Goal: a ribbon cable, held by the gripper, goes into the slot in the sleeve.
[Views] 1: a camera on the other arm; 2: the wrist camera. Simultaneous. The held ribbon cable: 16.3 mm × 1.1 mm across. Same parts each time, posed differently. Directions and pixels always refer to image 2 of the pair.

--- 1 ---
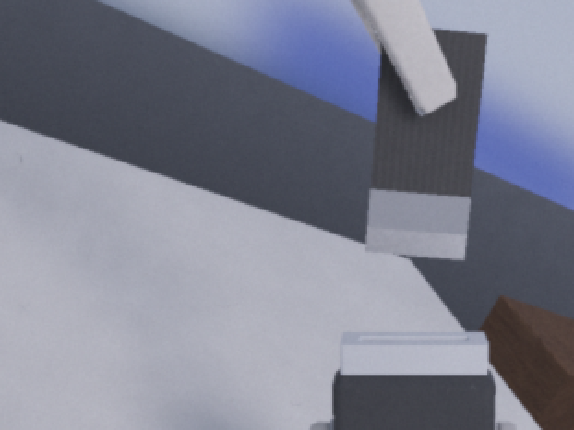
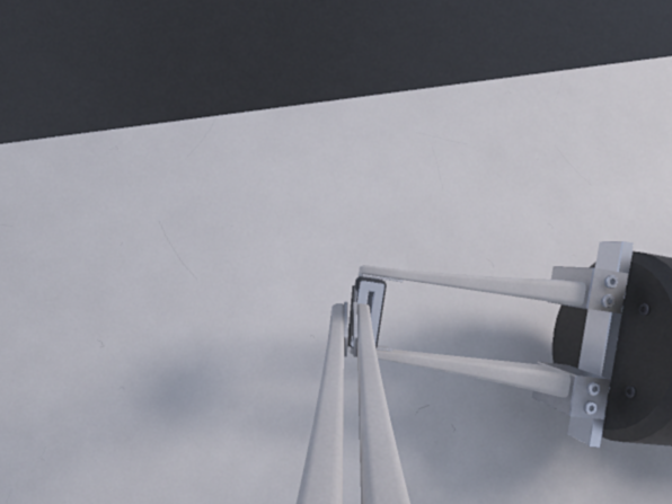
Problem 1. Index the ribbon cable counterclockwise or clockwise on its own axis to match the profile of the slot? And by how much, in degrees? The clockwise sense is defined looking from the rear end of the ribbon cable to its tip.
Clockwise, 3.5 deg
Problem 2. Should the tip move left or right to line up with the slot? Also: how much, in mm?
Right, 5.4 mm
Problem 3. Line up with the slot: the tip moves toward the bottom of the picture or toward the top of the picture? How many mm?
Down, 1.0 mm
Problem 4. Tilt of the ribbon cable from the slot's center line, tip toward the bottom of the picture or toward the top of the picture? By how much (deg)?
Down, 5.4 deg
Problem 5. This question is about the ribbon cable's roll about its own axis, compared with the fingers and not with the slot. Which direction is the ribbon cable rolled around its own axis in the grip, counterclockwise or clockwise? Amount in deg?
Clockwise, 4.6 deg
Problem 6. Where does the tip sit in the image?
(353, 316)
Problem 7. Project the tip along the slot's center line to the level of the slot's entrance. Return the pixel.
(352, 312)

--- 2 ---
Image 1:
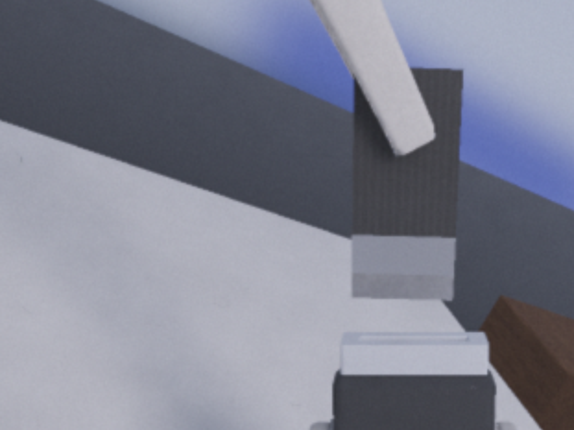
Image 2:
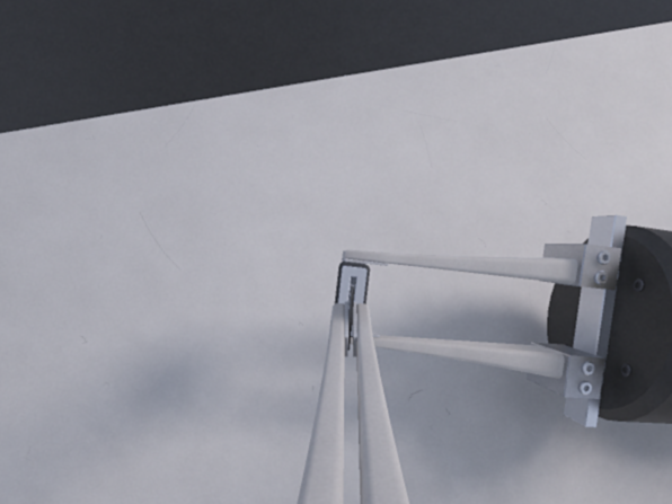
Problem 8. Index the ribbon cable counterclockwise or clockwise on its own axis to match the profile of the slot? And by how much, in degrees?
Clockwise, 1.3 deg
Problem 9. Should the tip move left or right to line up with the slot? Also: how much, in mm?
Right, 0.5 mm
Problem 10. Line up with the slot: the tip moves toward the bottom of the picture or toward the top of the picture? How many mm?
Up, 1.9 mm
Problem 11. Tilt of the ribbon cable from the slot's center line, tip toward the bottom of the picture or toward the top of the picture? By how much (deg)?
Down, 1.7 deg
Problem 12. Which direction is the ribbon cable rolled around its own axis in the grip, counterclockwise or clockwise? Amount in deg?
Clockwise, 4.6 deg
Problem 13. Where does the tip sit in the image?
(349, 309)
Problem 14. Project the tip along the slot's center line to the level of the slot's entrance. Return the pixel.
(349, 307)

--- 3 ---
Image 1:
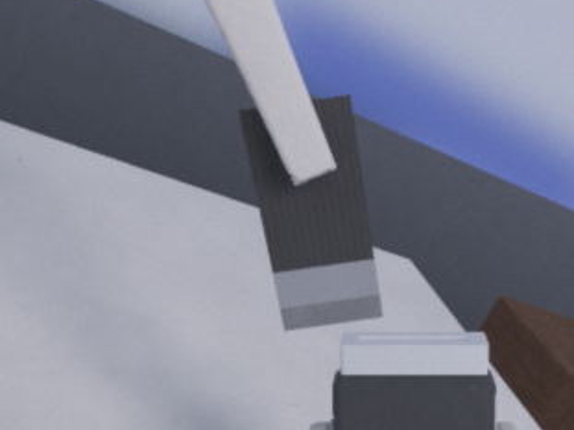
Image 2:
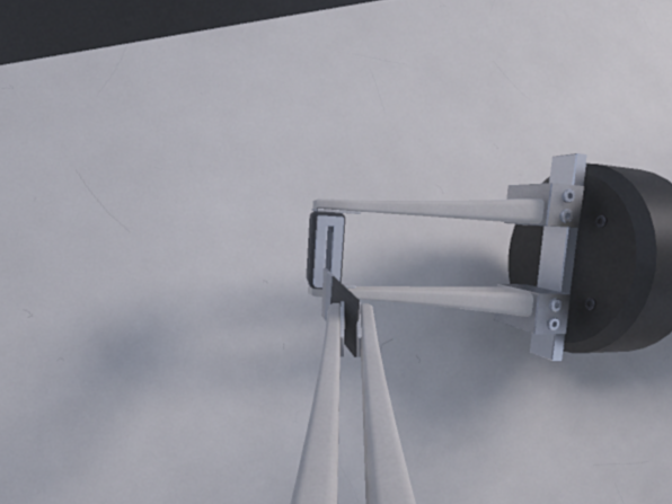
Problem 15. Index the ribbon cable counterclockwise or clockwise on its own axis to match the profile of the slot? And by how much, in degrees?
Clockwise, 2.7 deg
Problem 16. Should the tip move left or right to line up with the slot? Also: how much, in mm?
Right, 2.0 mm
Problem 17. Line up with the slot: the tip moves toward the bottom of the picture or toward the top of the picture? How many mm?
Up, 13.1 mm
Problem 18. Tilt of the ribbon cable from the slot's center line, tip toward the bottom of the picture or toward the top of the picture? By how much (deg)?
Up, 7.9 deg
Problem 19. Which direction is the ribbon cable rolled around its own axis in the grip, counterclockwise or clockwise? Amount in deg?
Clockwise, 2.1 deg
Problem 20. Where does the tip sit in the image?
(323, 292)
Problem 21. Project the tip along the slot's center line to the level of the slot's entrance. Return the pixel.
(323, 291)
